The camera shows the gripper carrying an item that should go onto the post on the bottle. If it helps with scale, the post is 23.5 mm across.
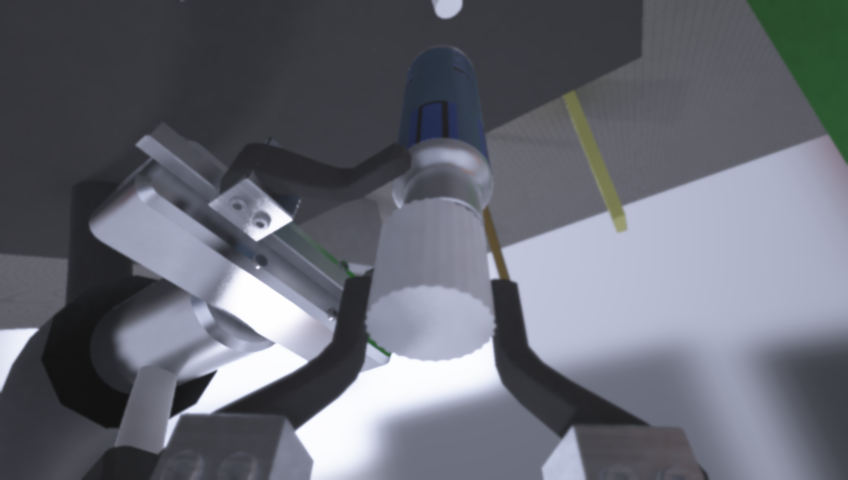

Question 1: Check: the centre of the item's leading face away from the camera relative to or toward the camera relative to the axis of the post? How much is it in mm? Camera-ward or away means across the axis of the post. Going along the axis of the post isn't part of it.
0 mm
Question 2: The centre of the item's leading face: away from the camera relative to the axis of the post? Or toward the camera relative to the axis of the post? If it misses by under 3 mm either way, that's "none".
none
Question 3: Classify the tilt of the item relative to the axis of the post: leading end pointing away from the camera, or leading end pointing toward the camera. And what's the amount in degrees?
Away, 2 degrees
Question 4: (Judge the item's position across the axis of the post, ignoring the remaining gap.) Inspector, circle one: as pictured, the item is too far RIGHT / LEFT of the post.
Left
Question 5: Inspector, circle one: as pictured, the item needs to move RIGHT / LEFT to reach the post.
Right
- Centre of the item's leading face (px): (432, 240)
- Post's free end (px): (442, 231)
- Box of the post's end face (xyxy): [401, 200, 482, 259]
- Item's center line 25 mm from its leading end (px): (430, 316)
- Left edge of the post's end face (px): (401, 231)
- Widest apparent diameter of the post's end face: 81 px
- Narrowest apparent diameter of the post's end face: 59 px
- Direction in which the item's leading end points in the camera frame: [0.04, -0.68, 0.74]
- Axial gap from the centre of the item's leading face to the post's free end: 4 mm
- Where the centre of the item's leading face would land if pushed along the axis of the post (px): (432, 231)
